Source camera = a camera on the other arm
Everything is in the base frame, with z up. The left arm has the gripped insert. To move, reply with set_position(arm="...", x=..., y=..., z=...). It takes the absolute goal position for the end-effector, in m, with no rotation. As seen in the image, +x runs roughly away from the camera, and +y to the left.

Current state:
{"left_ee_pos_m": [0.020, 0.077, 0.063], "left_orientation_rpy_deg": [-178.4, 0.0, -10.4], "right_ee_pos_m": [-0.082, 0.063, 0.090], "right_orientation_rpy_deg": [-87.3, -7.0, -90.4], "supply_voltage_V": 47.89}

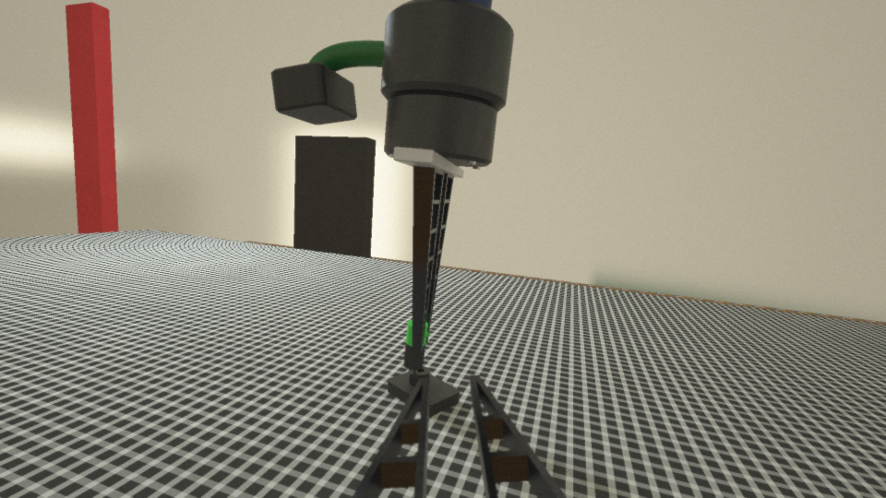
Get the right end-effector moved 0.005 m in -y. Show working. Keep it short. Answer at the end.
Now at [-0.082, 0.063, 0.090]
Move by [0.000, -0.005, 0.000]
x: -0.082 + 0.000 = -0.082
y: 0.063 - 0.005 = 0.058
z: 0.090 + 0.000 = 0.090
So: set_position(arm="right", x=-0.082, y=0.058, z=0.090)
